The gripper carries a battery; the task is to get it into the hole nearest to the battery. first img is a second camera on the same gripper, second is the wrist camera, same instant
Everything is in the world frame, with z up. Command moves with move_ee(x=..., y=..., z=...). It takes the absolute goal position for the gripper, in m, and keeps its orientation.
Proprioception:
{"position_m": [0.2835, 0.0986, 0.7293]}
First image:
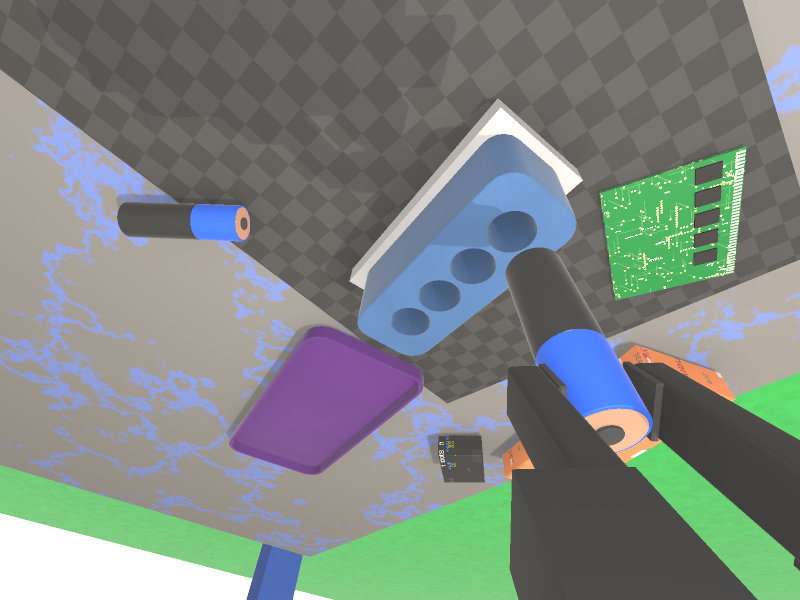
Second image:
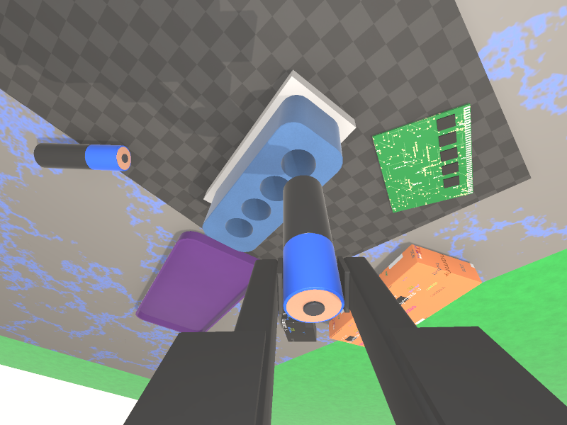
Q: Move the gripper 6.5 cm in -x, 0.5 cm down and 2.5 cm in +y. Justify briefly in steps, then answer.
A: Now at [0.2835, 0.0986, 0.7293]
Move by [-0.0650, 0.0250, -0.0050]
x: 0.2835 - 0.0650 = 0.2185
y: 0.0986 + 0.0250 = 0.1236
z: 0.7293 - 0.0050 = 0.7243
So: move_ee(x=0.2185, y=0.1236, z=0.7243)
